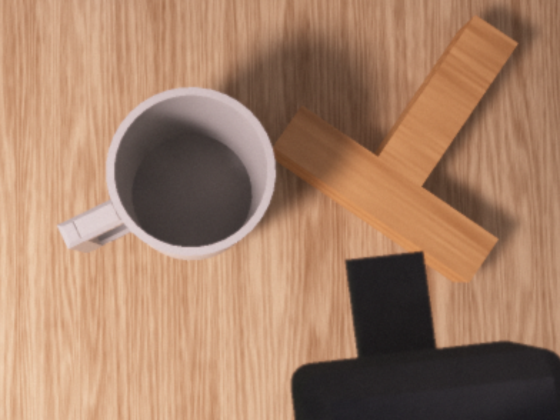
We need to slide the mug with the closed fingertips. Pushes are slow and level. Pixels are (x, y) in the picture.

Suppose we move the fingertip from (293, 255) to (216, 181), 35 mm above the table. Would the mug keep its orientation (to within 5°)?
No.
